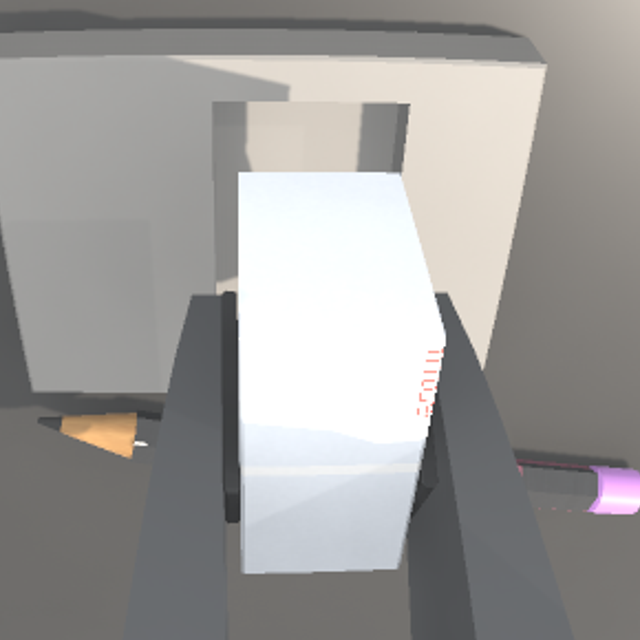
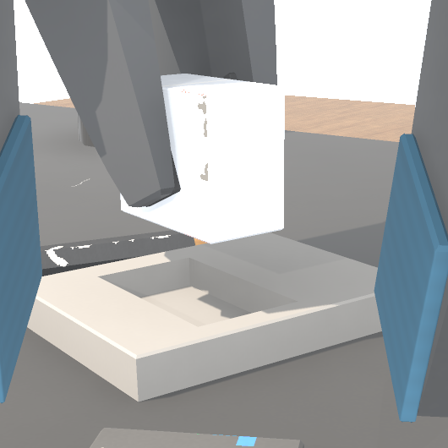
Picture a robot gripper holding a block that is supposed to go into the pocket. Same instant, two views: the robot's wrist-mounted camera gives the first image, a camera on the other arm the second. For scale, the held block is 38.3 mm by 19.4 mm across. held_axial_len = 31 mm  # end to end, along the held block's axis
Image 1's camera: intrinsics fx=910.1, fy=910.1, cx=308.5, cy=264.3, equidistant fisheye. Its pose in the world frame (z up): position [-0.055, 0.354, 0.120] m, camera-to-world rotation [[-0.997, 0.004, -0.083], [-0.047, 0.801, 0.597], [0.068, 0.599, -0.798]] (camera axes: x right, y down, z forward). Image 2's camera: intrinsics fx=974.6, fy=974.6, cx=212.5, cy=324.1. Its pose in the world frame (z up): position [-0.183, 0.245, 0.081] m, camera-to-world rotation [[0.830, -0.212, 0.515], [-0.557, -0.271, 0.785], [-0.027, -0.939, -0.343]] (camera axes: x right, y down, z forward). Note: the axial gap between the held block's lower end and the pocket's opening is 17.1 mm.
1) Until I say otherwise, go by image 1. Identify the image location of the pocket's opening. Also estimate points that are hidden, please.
[304, 239]
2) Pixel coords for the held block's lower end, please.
[311, 295]
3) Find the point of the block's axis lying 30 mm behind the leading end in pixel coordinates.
[330, 469]
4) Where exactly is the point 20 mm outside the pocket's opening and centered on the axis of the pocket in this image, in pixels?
[314, 327]
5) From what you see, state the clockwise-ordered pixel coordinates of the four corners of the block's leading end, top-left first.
[241, 173], [395, 174], [368, 394], [241, 396]
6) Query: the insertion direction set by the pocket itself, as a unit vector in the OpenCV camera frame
[-0.07, -0.60, 0.80]
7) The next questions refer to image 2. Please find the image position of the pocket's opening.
[193, 288]
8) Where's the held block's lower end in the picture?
[199, 220]
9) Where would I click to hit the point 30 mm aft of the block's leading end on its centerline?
[195, 86]
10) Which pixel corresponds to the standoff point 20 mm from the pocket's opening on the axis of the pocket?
[190, 205]
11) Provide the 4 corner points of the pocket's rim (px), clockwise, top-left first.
[97, 276], [189, 257], [297, 301], [197, 326]
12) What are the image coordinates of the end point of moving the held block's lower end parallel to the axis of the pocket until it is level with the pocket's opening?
[201, 291]
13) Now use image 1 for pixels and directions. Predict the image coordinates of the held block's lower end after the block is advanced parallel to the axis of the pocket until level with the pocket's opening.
[303, 222]
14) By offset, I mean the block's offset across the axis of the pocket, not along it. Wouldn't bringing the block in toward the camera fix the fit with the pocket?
No
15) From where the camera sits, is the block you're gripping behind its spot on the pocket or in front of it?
In front
